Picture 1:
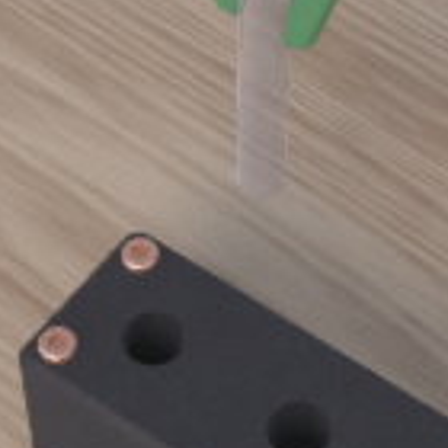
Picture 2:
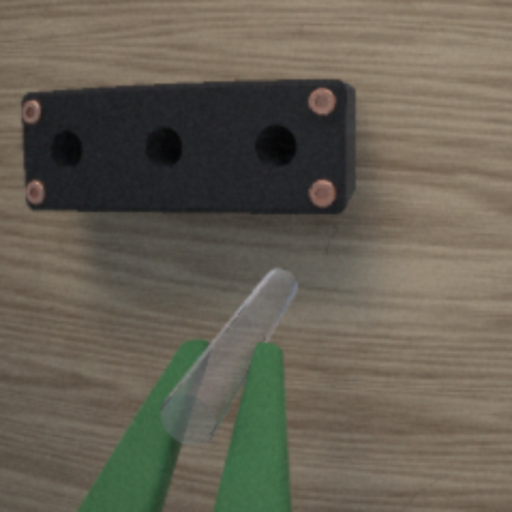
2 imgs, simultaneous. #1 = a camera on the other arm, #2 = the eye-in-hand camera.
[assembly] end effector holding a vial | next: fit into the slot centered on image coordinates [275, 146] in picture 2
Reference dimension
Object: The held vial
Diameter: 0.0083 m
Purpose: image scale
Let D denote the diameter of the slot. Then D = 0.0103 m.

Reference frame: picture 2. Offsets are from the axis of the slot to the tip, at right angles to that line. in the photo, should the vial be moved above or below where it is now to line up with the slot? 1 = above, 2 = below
1
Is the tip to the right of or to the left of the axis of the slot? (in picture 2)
Right
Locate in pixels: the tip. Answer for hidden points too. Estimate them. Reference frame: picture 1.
[260, 181]
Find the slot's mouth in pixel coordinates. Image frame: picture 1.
[153, 338]
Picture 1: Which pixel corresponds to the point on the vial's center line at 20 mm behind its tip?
[262, 108]
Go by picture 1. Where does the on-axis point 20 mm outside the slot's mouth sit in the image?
[149, 270]
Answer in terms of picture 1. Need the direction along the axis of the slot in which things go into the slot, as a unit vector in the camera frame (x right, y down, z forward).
[-0.03, 0.62, 0.78]
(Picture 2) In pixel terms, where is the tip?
[281, 284]
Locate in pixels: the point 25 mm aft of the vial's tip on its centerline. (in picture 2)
[256, 320]
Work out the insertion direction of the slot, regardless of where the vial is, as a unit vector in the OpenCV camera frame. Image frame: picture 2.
[0.00, -0.17, 0.99]
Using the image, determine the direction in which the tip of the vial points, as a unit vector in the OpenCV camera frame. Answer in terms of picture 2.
[0.01, -0.17, 0.99]
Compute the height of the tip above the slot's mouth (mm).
6
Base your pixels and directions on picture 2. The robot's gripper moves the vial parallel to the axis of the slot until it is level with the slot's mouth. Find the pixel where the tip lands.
[286, 276]
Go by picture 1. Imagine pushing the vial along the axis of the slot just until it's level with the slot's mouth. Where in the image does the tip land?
[259, 203]
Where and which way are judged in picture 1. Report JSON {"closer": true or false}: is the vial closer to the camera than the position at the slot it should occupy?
{"closer": false}
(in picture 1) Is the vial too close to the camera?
No.
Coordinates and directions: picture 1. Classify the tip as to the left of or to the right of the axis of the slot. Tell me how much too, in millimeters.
18 mm right
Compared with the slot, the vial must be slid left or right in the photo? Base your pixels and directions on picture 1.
Left
